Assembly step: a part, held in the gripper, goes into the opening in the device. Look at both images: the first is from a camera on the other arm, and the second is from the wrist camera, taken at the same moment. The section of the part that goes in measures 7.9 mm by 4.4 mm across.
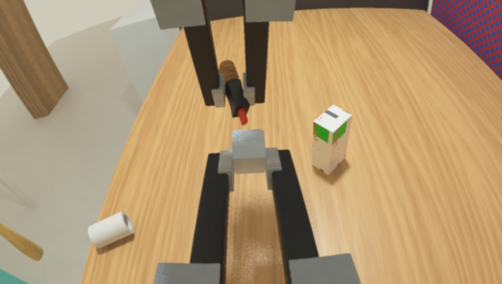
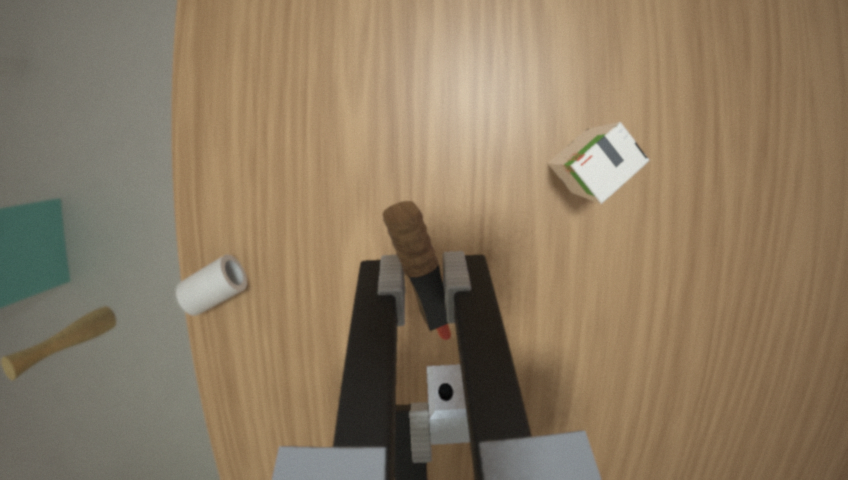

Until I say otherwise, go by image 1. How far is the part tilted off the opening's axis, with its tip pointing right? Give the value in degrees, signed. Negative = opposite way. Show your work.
Tip at (244, 122)
30 mm back along its center line: (232, 87)
If it were straight, that would be at (243, 85)
The difference has a component of 10.7 px left
At about 1.43 px/mm, that's 10.7 / 1.43 = 7.5 mm
Its tail end leans asin(7.5 / 30) = 14° that way, so its tip points right
=> 14
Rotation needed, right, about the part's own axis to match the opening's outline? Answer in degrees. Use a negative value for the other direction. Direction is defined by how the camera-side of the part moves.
-15
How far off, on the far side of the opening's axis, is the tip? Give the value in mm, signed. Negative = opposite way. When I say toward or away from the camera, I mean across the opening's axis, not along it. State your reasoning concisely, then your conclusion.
Image 1: tip at (244, 122), opening at (243, 136)
Image 2: tip at (444, 333), opening at (445, 391)
Let g be the gap along the axis, d the offset away from image 1's camera, and s the offset to the right in image 1
s ≈ 0.9 mm
In image 1 it looks 9.0 mm out along the axis: 0.9 g - 0.43 d = 9.0
In image 2 it looks 20.8 mm out along the axis: 0.66 g + 0.75 d + 0.05 s = 20.8
Solving: g = 16.3 mm, d = 13.3 mm
=> 13.3
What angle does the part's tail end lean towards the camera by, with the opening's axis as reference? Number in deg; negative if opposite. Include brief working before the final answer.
Tip at (244, 122)
30 mm back along its center line: (232, 87)
If it were straight, that would be at (243, 85)
The difference has a component of 0.4 px farther from the camera
At about 0.84 px/mm, that's 0.4 / 0.84 = 0.5 mm
Its tail end leans asin(0.5 / 30) = 1° that way, so its tip points closer to the camera
=> -1
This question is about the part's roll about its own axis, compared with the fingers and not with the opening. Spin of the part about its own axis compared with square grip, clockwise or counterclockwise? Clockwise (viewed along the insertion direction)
Counterclockwise
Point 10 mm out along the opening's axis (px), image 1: (243, 121)
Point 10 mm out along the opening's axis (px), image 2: (445, 372)
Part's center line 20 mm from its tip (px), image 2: (428, 289)
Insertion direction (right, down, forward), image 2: [0.04, 0.87, 0.49]
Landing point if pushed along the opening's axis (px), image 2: (445, 365)
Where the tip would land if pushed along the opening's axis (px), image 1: (245, 145)
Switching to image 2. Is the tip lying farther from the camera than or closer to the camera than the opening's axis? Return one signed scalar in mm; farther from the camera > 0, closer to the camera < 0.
13.3
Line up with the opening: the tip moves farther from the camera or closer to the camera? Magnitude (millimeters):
13.3 mm closer
